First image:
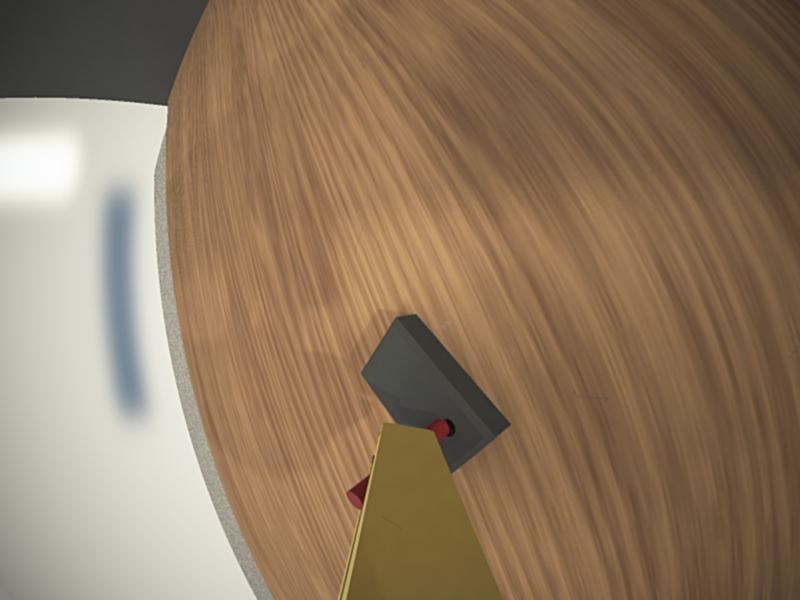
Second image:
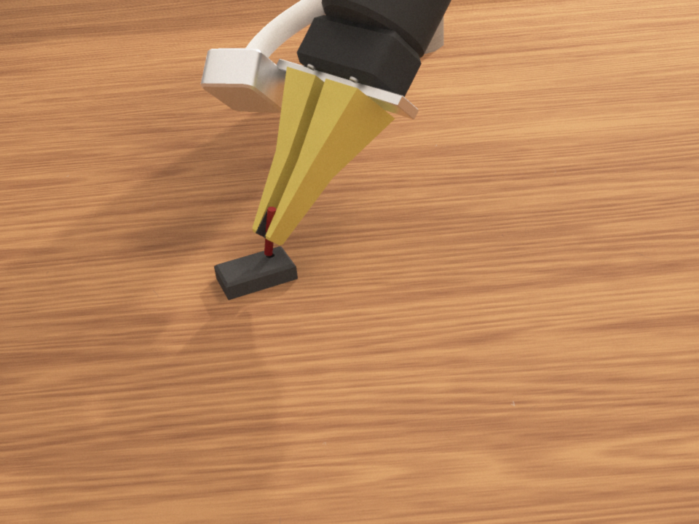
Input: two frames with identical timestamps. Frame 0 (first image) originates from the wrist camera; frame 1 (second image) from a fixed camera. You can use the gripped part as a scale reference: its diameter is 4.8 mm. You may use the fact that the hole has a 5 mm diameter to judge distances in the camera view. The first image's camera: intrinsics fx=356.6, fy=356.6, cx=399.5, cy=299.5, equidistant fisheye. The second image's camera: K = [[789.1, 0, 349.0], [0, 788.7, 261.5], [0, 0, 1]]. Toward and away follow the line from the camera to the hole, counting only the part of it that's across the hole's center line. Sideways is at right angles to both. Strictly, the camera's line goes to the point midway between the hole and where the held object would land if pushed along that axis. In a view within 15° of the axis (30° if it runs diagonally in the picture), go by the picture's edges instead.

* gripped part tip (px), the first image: (441, 426)
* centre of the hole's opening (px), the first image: (447, 427)
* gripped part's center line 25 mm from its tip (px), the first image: (371, 487)
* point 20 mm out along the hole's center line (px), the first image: (391, 457)
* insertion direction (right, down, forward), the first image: [0.68, -0.07, 0.73]
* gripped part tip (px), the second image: (268, 253)
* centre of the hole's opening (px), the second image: (270, 255)
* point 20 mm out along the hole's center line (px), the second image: (265, 225)
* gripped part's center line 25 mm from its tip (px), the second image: (271, 216)
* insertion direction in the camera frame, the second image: [0.07, 0.83, 0.55]
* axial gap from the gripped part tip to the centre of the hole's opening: 1.7 mm
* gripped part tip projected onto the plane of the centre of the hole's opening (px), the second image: (268, 256)
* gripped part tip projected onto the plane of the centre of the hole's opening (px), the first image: (445, 424)

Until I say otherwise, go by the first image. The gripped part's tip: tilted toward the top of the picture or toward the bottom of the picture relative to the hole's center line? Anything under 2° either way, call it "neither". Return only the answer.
up
